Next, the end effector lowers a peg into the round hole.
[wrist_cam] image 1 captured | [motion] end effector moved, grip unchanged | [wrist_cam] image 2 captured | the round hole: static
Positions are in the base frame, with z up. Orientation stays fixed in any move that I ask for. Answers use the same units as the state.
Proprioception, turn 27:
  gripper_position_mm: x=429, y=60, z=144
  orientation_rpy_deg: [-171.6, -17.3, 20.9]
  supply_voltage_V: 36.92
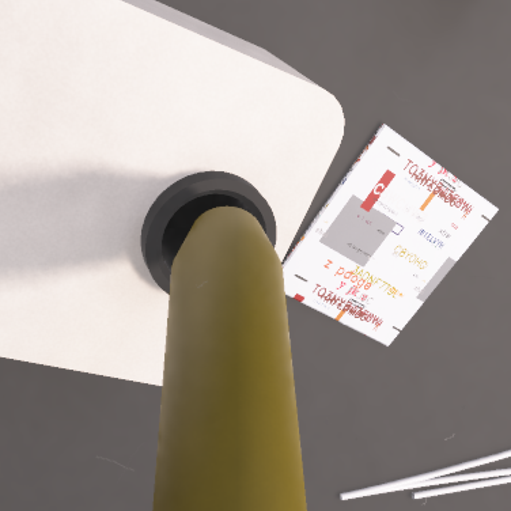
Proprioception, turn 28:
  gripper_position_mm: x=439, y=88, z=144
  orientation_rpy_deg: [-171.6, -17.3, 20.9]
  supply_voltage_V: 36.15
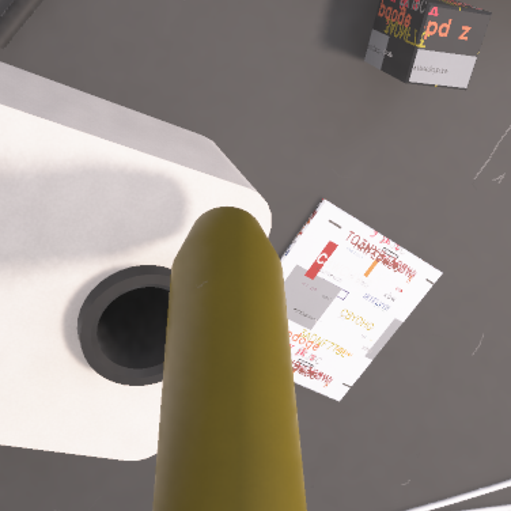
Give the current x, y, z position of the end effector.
x=439, y=88, z=144
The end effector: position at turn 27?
x=429, y=60, z=144
